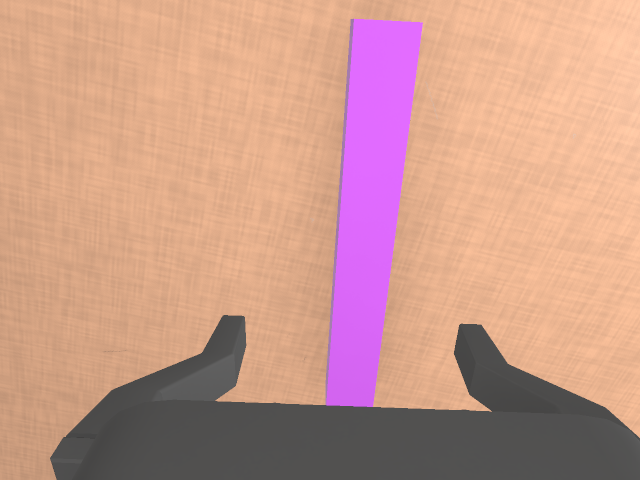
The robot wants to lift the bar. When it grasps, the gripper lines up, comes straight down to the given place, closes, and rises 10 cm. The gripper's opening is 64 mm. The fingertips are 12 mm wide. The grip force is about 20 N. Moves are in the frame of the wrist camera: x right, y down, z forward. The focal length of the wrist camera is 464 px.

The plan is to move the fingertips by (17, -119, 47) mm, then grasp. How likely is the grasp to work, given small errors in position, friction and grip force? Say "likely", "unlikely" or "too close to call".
likely

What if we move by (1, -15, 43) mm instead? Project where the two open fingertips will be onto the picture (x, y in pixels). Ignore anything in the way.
(265, 273) and (426, 279)

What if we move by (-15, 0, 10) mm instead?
(203, 325) and (400, 332)
